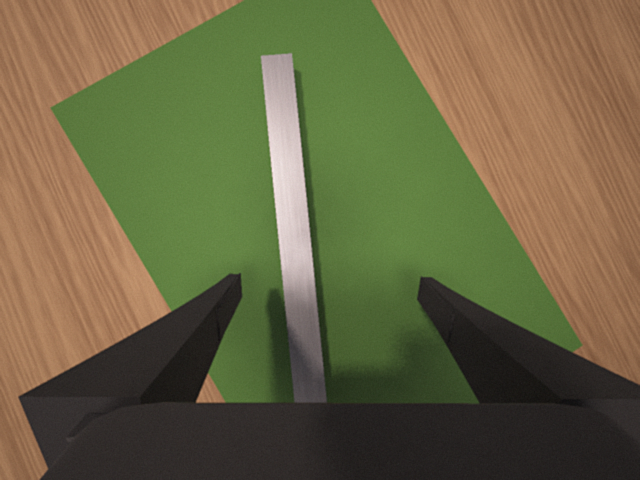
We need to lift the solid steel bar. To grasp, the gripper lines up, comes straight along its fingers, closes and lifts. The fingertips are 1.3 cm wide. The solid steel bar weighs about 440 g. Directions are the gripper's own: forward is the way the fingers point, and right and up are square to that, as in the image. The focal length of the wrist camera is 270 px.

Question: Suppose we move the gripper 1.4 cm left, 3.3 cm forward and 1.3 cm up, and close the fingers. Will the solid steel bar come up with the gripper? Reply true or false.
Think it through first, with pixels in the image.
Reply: Open fingertips: (231, 238) and (379, 242)
Their height above the table: 0.8 cm
Way in: clear.
The fingers overlap it by 0.8 cm from their tips.
Width at the pads: 1.9 cm
Once gripped, the pads press on it head-on.
Weight: about 440 g
Center of mass: (296, 249)
The pads can hold that.
Answer: true
